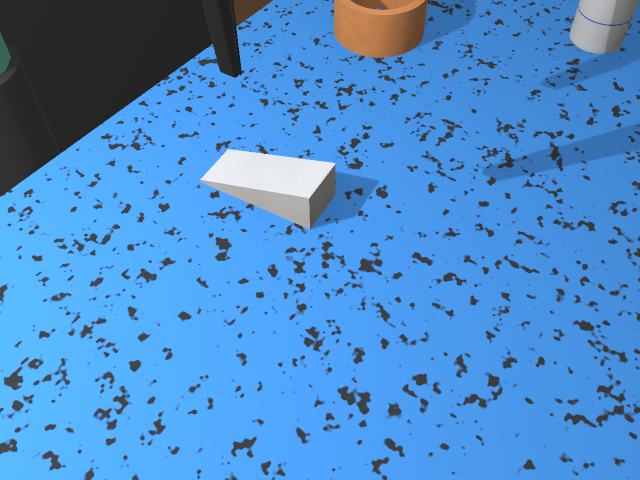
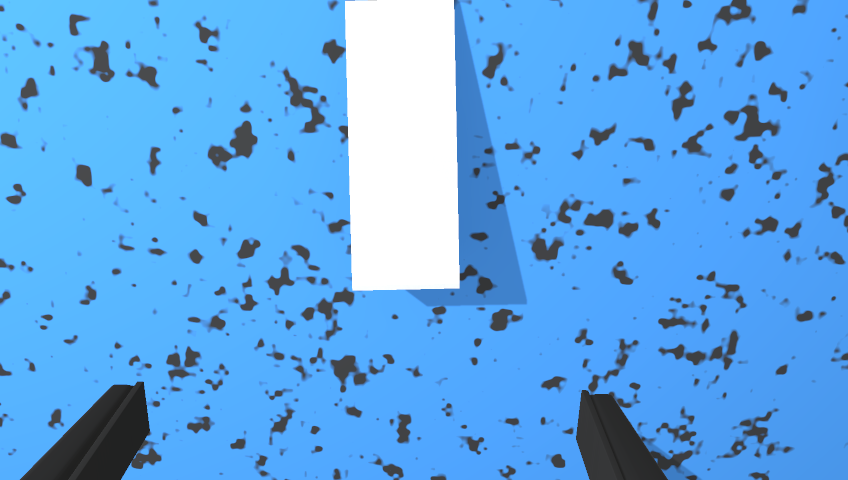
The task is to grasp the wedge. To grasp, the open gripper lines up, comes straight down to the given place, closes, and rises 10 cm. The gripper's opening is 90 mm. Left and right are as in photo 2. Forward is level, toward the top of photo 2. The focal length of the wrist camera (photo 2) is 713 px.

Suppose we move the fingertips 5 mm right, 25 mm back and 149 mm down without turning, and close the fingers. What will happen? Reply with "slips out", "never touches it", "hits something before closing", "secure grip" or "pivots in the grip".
secure grip
